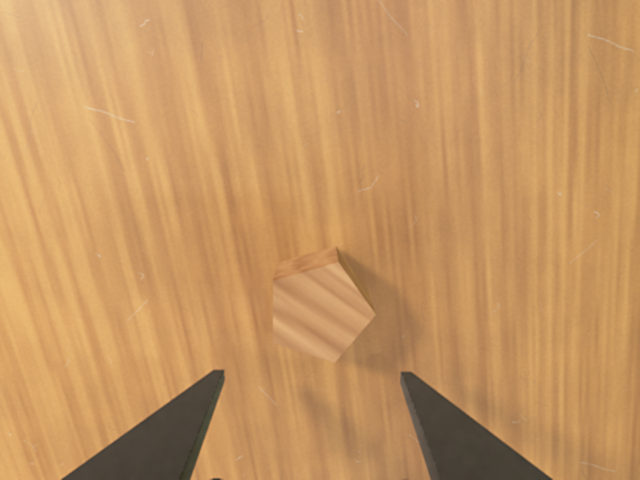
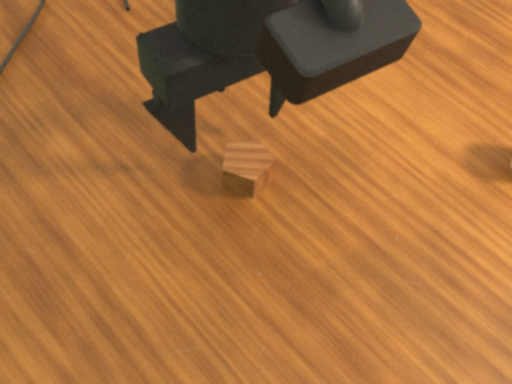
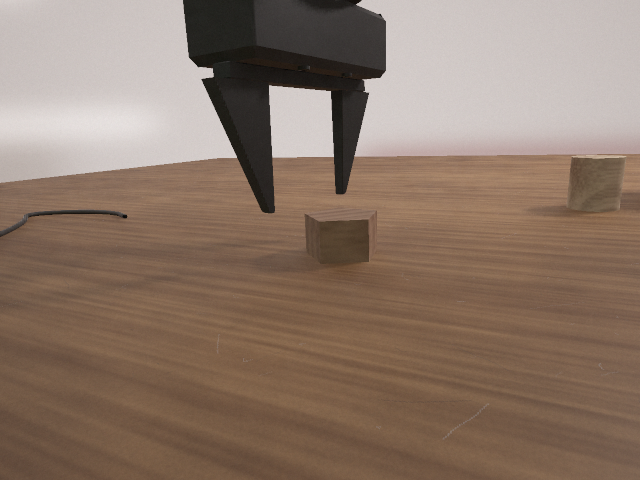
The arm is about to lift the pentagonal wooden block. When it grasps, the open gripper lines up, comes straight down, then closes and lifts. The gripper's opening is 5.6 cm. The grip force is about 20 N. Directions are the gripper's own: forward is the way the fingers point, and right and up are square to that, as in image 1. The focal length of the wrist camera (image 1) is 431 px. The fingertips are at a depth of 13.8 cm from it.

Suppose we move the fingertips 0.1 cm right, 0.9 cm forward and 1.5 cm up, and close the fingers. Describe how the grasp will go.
It's held firmly, and lifts cleanly.
